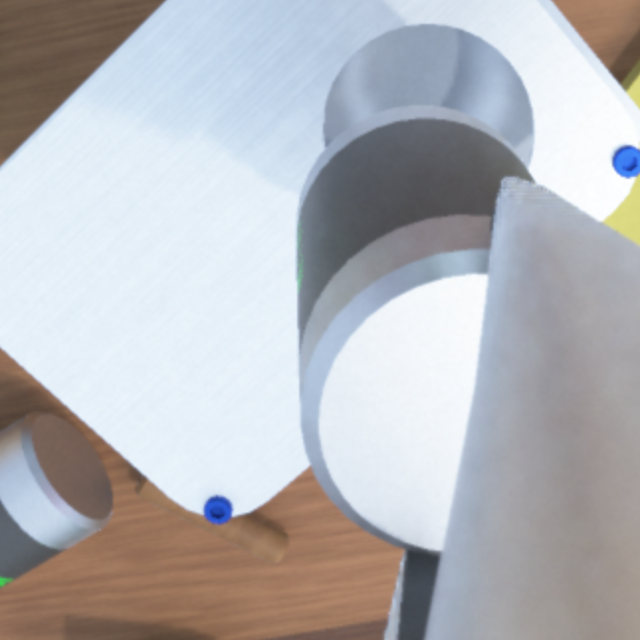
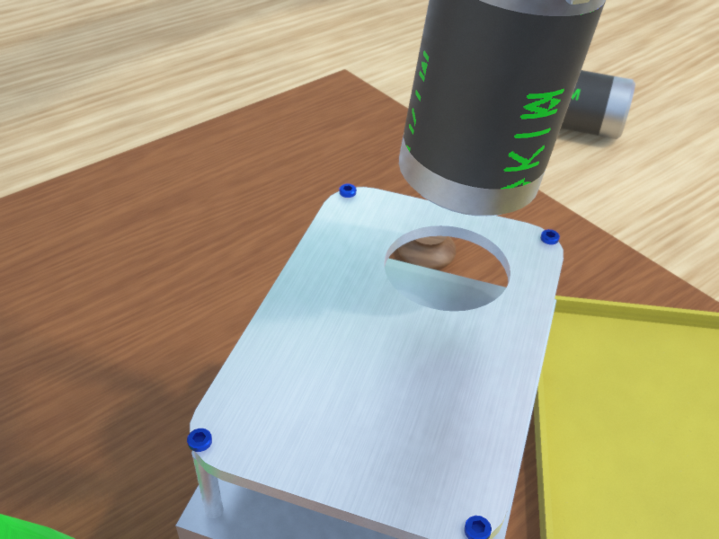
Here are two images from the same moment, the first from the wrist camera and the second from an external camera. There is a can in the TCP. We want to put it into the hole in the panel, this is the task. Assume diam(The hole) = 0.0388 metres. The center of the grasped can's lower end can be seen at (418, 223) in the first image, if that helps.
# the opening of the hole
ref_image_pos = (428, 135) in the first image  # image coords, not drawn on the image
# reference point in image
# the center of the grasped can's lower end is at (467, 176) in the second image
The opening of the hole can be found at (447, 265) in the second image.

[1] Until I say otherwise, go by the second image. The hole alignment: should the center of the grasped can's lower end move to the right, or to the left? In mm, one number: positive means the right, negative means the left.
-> -2.0
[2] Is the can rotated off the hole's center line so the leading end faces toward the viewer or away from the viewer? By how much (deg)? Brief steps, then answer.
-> Leading end at (467, 176)
30 mm back along its center line: (494, 75)
If it were straight, that would be at (482, 74)
The difference has a component of 1.1 px away from the viewer
At about 2.01 px/mm, that's 1.1 / 2.01 = 0.5 mm
Its back end leans asin(0.5 / 30) = 1° that way, so its leading end points toward the viewer
Answer: 1 degree toward
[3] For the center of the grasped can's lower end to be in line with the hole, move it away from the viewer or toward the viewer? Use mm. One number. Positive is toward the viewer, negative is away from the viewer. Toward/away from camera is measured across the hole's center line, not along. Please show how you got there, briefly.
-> Leading end at (467, 176), hole at (447, 265)
Gap along the axis ≈ 38.3 mm
Pushed straight in, it lands at (451, 279)
Its miss has a component of 13.0 px toward the viewer
Scale that way ≈ 2.22 px/mm
Offset = 13.0 / 2.22 = 5.9 mm
Answer: -5.9
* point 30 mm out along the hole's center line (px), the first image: (431, 174)
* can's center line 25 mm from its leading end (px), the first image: (434, 281)
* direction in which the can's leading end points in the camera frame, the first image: [-0.13, -0.45, 0.88]
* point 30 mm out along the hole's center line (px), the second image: (458, 187)
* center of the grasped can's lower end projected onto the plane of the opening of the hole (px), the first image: (417, 166)
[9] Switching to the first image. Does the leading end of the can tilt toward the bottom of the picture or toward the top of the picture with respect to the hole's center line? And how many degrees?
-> 3 degrees up
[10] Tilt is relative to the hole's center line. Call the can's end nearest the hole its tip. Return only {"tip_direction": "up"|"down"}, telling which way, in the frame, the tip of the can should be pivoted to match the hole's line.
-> {"tip_direction": "down"}
